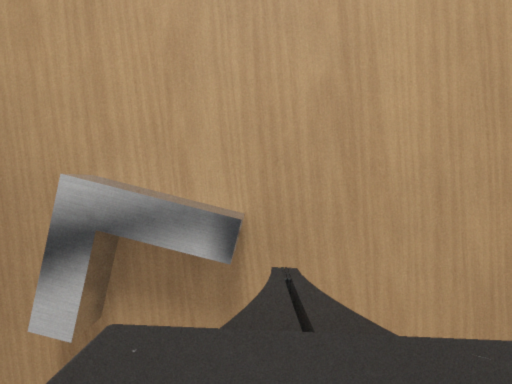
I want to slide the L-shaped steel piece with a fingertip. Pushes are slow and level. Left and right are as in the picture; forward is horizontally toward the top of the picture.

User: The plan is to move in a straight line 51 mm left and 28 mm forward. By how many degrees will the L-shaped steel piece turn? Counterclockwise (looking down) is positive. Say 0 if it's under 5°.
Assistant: 10

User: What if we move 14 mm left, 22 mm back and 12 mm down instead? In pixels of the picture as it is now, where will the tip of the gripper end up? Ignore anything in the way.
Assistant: [262, 299]
